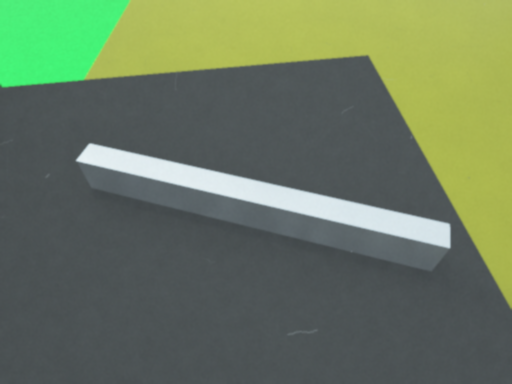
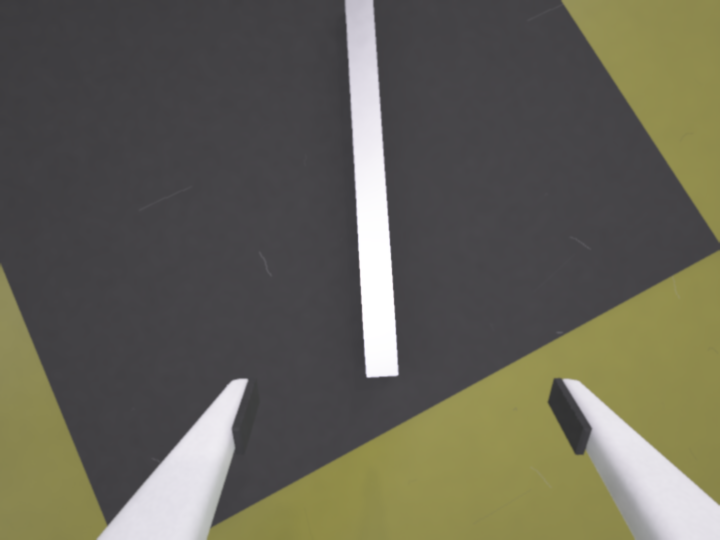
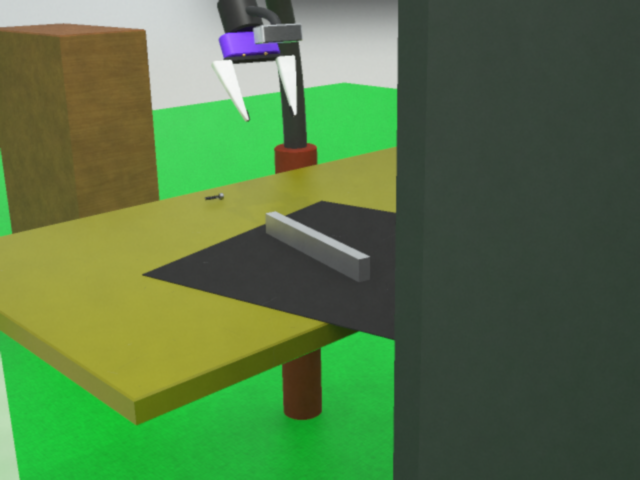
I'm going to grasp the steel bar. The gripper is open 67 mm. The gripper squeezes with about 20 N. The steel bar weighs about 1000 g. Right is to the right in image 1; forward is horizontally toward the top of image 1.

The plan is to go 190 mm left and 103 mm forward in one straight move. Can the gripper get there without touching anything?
Yes.
